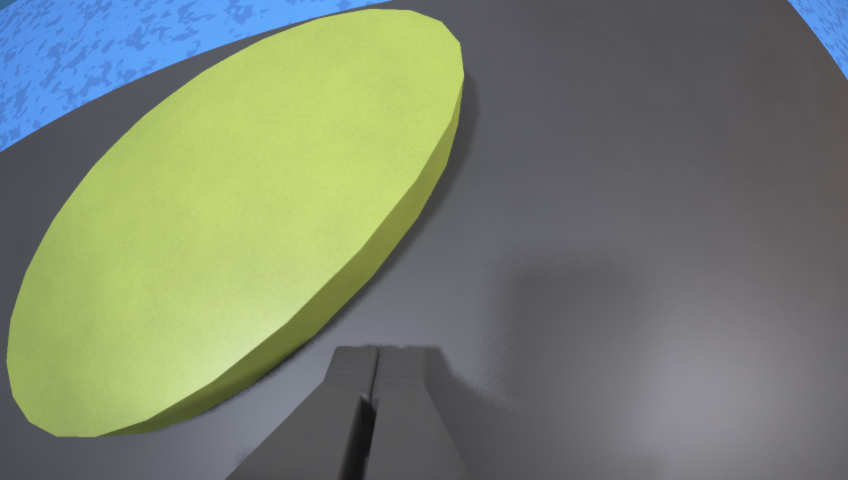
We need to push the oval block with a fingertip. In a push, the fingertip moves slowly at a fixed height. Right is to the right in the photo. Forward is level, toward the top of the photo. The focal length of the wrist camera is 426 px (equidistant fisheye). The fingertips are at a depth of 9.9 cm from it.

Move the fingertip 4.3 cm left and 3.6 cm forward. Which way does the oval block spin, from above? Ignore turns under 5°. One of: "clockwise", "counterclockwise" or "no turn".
no turn

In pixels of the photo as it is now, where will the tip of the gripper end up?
[232, 237]

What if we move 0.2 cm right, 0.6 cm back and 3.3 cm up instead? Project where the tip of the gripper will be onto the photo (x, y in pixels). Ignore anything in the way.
[371, 407]
